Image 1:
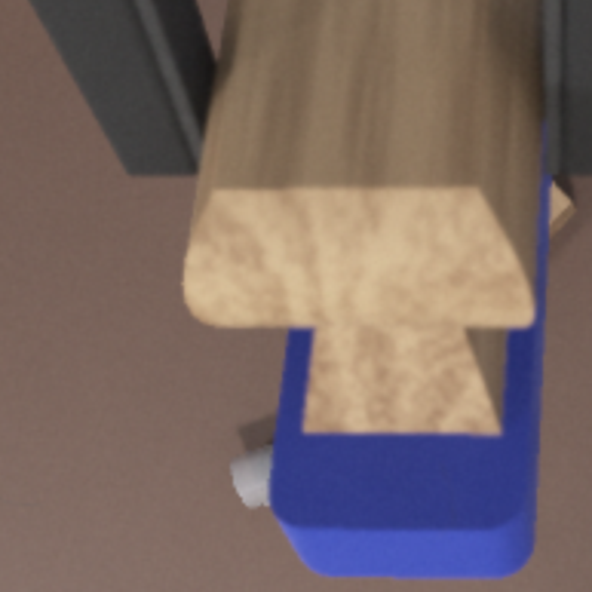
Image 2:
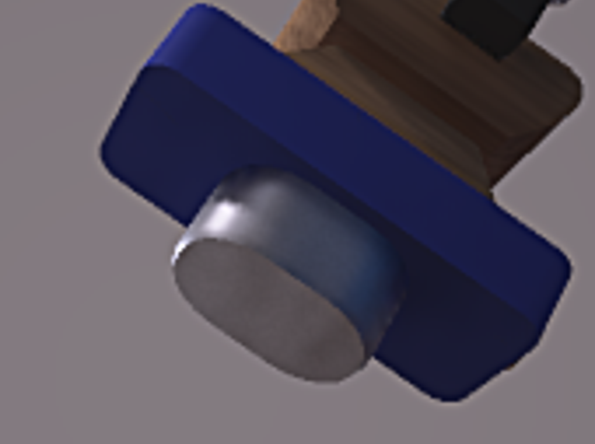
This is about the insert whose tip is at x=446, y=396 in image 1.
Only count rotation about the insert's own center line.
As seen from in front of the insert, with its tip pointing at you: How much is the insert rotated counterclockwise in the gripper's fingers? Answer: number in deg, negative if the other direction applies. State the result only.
2

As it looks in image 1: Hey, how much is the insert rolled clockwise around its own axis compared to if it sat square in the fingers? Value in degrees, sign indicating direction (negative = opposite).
2
